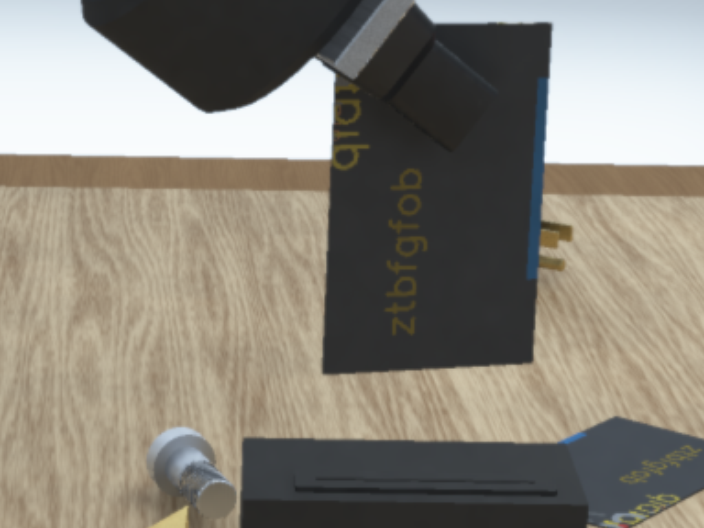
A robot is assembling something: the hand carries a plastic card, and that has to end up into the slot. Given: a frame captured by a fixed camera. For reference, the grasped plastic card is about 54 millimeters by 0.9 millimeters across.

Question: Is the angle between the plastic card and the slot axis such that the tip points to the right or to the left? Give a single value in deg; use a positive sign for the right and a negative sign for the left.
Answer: 0
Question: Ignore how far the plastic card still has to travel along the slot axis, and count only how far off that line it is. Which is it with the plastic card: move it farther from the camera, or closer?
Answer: Move it farther from the camera, 7.9 mm.
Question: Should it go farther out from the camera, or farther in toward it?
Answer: Farther out from the camera, 7.9 mm.
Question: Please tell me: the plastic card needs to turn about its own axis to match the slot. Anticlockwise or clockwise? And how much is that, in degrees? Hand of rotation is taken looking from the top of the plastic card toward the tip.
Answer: 14 degrees clockwise
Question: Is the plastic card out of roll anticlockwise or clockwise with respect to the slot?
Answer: anticlockwise
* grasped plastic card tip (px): [428, 369]
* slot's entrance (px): [425, 480]
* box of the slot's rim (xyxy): [320, 477, 529, 483]
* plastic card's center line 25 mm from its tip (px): [433, 270]
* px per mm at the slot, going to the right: 4.0
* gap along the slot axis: 31.4 mm
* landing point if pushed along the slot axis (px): [422, 491]
